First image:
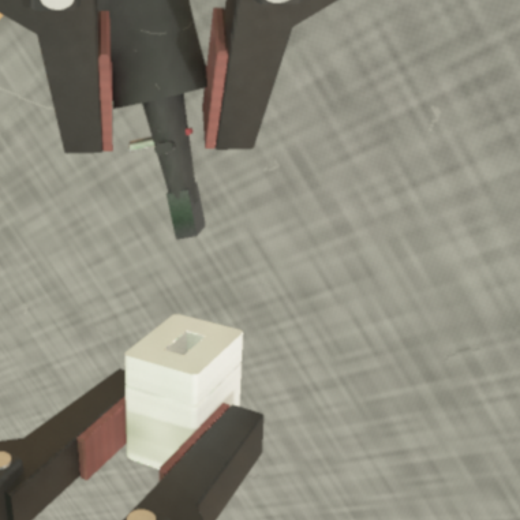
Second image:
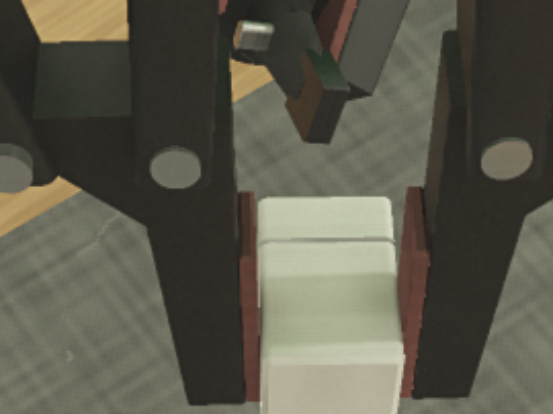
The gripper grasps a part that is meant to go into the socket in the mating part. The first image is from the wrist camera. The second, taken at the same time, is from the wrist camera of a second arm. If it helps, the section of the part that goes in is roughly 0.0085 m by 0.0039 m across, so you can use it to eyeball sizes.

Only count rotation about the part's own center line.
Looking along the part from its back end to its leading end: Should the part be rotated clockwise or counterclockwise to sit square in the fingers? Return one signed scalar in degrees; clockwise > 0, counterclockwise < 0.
-16
